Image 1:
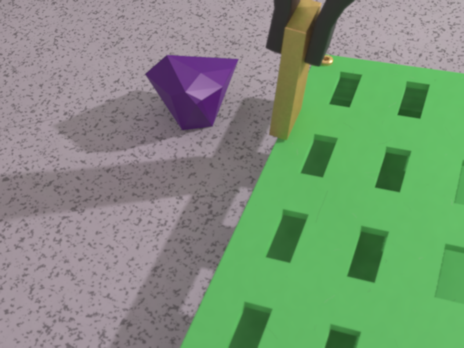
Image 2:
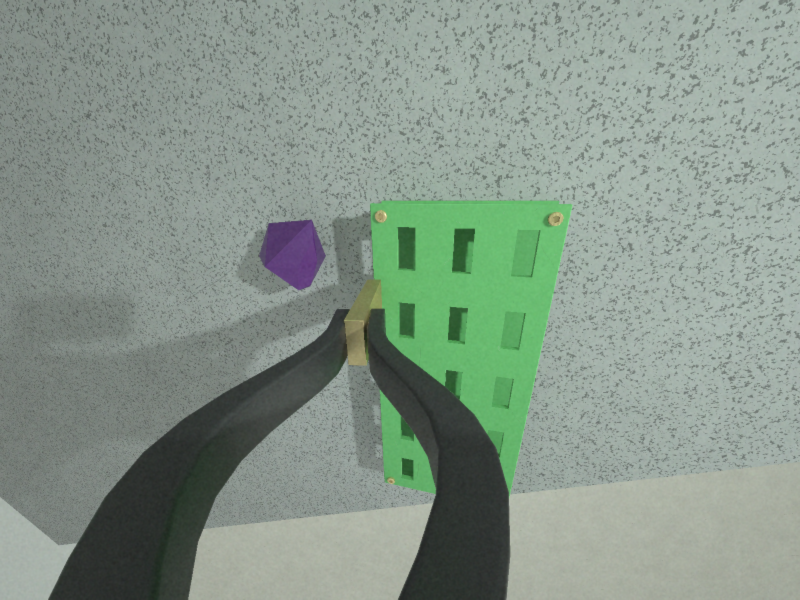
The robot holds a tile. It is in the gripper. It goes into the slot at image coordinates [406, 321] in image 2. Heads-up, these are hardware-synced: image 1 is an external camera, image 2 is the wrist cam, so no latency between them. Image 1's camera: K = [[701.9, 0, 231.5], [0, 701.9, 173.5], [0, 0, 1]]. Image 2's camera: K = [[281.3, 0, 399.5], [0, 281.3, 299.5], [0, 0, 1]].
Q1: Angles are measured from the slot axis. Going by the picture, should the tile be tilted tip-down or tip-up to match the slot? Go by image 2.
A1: tip-up

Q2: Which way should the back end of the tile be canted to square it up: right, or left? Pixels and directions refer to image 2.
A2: It should be canted left.

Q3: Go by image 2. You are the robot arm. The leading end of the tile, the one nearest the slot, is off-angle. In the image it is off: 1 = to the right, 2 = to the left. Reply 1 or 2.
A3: 2

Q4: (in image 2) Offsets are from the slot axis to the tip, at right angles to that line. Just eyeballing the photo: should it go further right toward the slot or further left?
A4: It should go further right.

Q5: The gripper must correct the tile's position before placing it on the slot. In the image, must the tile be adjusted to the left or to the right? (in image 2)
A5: To the right

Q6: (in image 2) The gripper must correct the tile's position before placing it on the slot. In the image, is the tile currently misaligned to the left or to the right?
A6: To the left

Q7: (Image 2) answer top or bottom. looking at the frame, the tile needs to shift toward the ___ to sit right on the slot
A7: bottom
